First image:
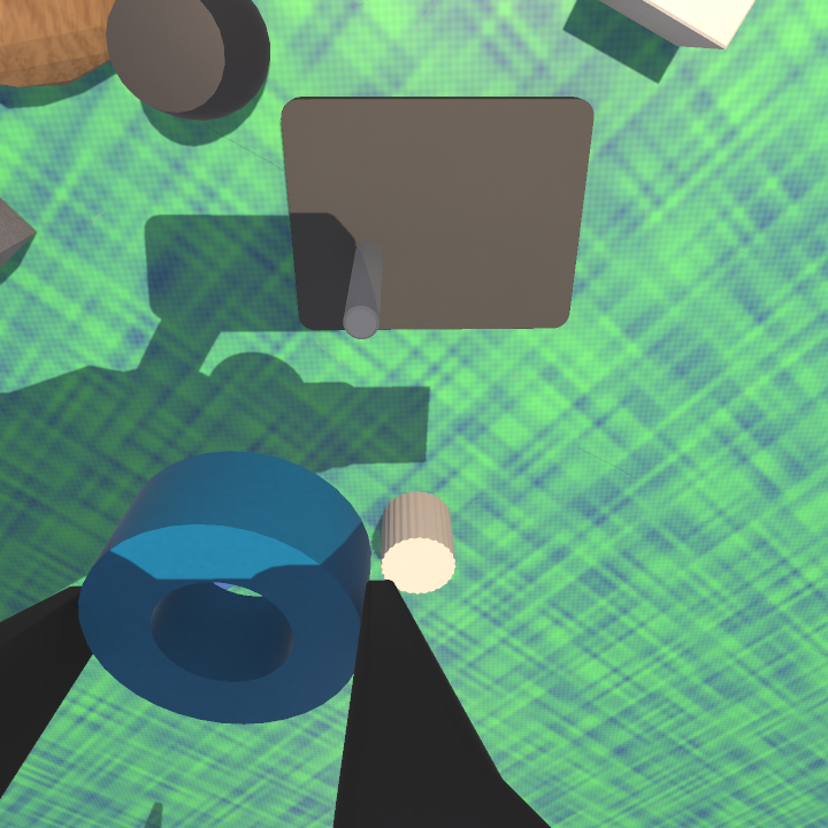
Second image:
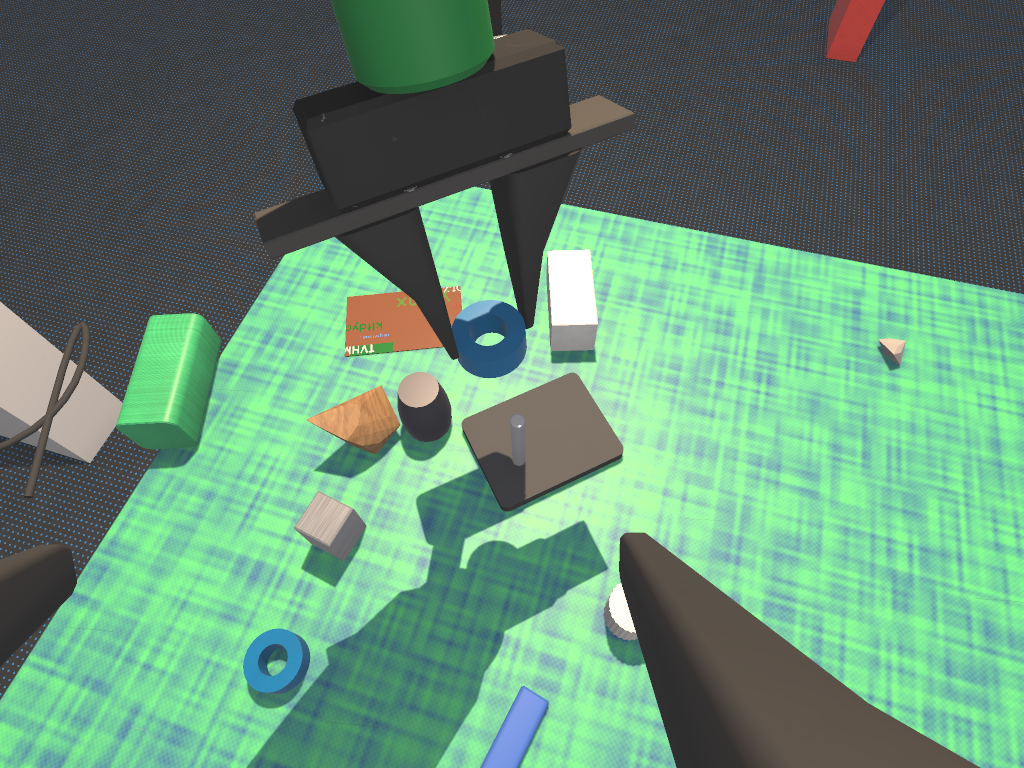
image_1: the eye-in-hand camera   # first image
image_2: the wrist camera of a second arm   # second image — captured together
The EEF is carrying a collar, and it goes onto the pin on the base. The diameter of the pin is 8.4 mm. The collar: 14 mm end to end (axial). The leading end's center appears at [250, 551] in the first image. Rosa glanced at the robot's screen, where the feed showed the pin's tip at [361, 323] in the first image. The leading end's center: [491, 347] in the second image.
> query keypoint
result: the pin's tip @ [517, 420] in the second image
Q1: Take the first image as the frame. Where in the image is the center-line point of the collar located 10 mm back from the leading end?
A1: [230, 610]

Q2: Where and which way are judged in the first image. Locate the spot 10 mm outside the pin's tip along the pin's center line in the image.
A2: [358, 341]

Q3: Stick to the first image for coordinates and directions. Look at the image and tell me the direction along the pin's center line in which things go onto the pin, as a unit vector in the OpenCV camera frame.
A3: [-0.02, -0.50, 0.87]

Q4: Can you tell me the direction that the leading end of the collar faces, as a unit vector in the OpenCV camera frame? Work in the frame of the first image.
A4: [0.01, -0.50, 0.87]

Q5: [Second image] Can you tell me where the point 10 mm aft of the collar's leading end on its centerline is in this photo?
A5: [489, 334]

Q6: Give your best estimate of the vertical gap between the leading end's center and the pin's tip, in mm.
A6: 78 mm

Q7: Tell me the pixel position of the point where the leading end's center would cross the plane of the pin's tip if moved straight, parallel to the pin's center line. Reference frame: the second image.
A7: [499, 426]

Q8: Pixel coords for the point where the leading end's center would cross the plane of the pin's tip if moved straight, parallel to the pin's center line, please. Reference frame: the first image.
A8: [314, 320]

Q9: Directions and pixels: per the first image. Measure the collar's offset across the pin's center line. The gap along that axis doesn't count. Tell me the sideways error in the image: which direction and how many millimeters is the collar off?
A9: Left, 11 mm

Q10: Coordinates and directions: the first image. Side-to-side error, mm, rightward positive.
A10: -11 mm
